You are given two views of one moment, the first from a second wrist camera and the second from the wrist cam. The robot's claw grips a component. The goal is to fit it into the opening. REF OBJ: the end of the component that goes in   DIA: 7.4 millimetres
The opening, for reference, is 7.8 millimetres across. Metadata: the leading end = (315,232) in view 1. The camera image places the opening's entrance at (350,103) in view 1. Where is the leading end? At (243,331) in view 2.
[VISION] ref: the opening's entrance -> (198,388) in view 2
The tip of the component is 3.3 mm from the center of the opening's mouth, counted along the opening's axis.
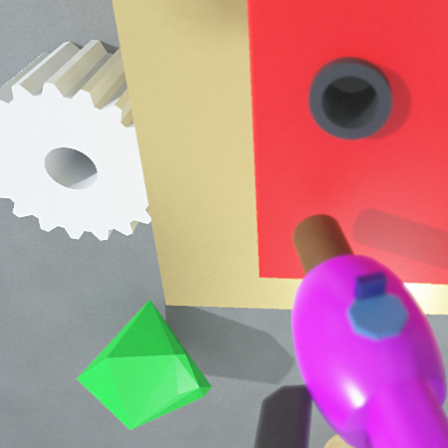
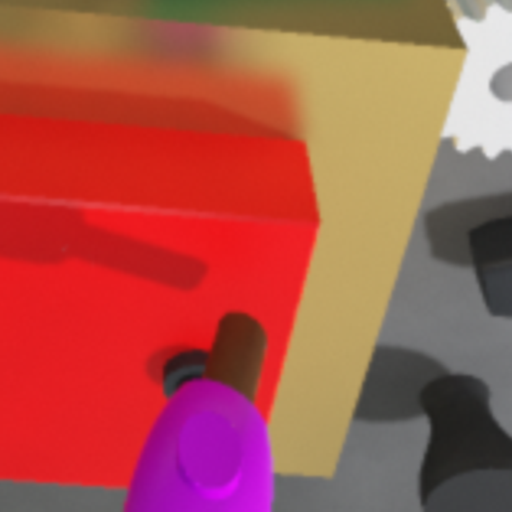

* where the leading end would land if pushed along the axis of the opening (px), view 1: (316,219)
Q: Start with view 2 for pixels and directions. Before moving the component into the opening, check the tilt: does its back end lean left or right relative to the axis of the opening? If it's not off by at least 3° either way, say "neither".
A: left
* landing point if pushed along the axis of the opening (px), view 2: (241,306)
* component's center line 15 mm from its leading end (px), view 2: (214,444)
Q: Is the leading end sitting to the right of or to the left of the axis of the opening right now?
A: right
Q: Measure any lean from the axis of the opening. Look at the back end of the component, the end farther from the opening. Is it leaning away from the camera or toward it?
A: Toward it
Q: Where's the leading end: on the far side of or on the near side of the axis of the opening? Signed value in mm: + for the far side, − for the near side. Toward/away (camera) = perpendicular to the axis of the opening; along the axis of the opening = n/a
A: -18.9
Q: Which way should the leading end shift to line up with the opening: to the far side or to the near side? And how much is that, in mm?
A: 18.9 mm to the far side
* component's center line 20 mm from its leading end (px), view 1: (360,334)
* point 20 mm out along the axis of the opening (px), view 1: (348,184)
